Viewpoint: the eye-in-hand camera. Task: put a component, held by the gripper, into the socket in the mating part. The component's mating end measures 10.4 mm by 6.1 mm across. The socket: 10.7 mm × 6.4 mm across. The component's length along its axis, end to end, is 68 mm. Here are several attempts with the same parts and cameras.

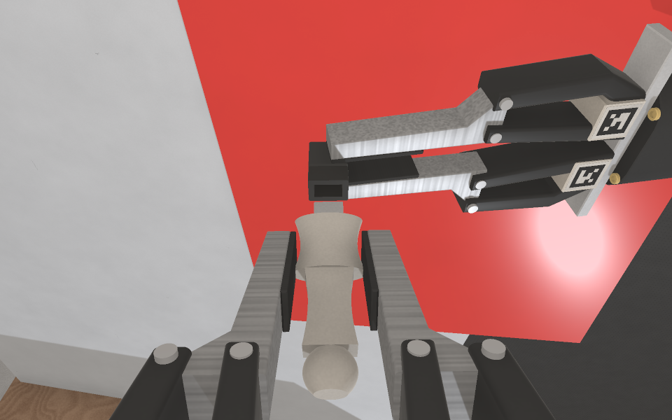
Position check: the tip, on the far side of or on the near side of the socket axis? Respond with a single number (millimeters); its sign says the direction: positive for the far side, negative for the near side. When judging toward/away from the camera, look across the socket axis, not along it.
0.0
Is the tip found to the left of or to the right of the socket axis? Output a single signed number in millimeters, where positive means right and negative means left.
0.0
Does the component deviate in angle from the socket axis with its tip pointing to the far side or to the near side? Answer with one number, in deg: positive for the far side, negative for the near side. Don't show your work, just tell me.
0
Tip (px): x=328, y=207
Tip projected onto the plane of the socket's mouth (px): x=328, y=190
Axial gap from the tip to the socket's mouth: 8.5 mm

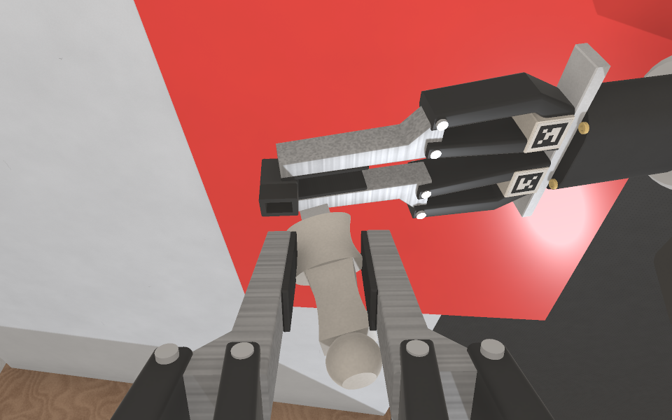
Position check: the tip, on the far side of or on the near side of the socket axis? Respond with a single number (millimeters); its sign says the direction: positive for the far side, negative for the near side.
-11.7
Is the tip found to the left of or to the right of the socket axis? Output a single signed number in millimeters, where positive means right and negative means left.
13.8
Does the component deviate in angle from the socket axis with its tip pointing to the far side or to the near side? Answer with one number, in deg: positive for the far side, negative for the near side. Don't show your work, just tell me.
11
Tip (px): x=315, y=212
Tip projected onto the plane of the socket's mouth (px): x=314, y=188
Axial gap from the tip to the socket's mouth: 12.1 mm

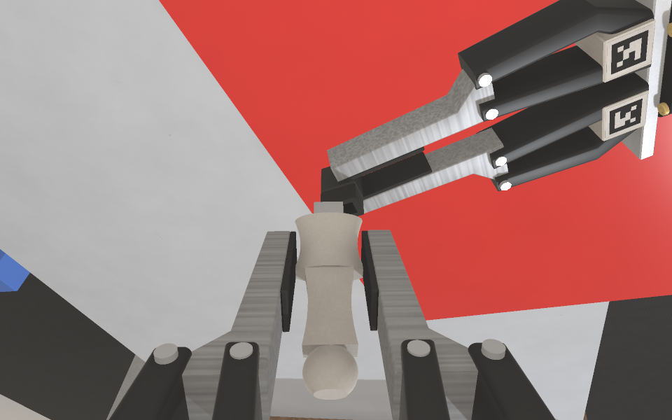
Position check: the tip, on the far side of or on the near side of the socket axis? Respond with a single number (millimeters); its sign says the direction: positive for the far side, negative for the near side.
-13.2
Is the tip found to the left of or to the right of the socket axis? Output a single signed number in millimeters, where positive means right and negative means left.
-5.3
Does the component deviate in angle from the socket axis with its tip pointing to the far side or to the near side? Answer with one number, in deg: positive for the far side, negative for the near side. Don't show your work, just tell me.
0
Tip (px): x=328, y=207
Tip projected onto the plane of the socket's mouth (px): x=328, y=187
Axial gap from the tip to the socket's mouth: 10.5 mm

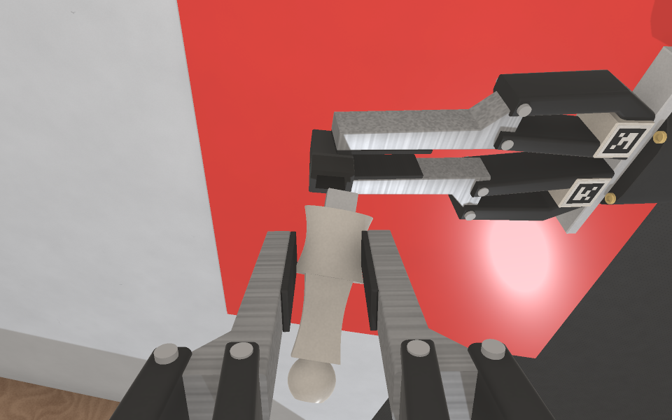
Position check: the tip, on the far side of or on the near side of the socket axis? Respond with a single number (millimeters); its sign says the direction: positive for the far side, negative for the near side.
0.5
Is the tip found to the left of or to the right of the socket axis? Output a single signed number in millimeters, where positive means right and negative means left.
3.7
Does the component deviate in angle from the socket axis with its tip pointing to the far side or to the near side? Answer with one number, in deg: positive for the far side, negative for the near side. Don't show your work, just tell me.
-30
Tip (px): x=342, y=192
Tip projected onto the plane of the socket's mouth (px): x=341, y=183
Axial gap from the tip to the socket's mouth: 4.6 mm

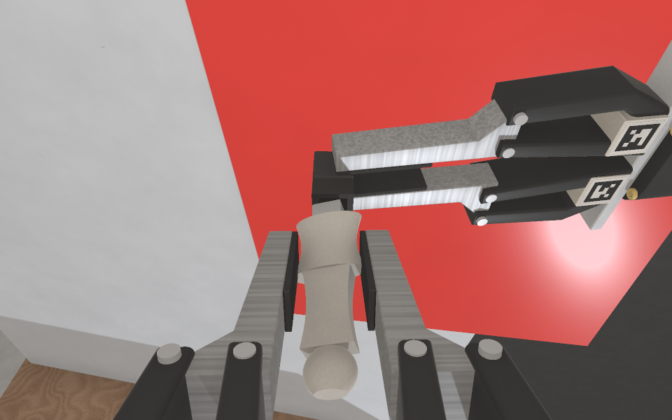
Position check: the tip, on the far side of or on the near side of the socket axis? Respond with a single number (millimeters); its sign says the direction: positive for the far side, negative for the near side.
0.4
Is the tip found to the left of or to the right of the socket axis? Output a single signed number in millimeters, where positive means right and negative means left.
-1.5
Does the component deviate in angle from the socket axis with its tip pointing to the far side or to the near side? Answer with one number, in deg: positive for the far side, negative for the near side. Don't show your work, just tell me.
2
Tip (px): x=328, y=207
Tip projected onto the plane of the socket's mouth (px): x=328, y=204
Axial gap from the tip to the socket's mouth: 1.3 mm

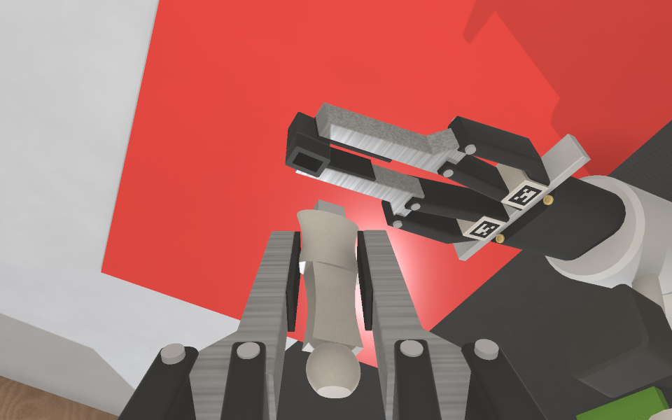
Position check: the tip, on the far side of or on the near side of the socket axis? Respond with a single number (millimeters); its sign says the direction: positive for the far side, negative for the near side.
3.2
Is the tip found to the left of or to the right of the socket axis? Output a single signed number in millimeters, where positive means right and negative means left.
7.8
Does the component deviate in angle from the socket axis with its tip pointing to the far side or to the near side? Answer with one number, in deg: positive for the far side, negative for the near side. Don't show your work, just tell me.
1
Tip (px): x=328, y=208
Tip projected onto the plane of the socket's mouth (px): x=327, y=168
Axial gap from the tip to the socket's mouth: 21.8 mm

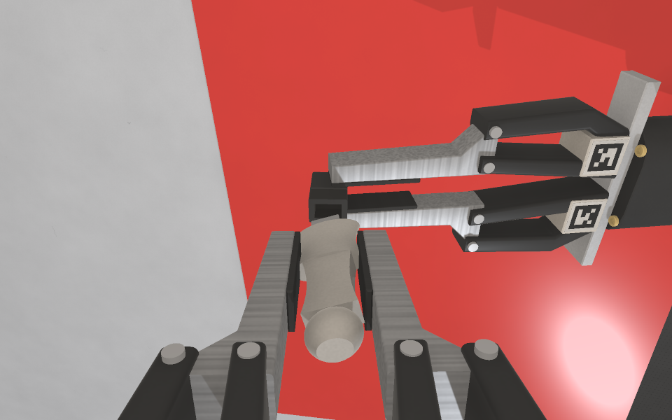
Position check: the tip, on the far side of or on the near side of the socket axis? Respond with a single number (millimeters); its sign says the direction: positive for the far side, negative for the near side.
0.1
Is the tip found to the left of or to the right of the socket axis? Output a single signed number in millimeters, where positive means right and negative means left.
0.0
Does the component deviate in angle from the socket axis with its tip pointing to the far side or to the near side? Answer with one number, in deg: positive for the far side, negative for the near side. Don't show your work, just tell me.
8
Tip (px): x=326, y=224
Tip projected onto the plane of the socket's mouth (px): x=327, y=211
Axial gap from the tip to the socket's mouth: 9.1 mm

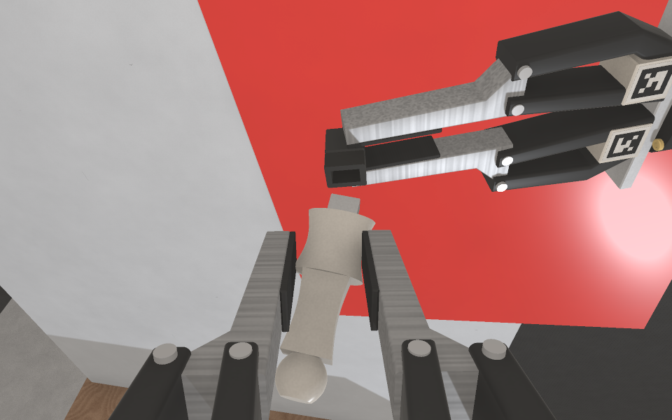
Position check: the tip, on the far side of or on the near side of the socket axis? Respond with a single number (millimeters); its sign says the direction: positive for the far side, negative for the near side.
0.1
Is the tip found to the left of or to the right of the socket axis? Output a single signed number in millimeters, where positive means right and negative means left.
0.0
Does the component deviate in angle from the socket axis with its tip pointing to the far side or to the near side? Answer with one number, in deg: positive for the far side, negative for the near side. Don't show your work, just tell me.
-13
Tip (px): x=345, y=200
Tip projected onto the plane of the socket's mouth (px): x=345, y=176
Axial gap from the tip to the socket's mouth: 12.3 mm
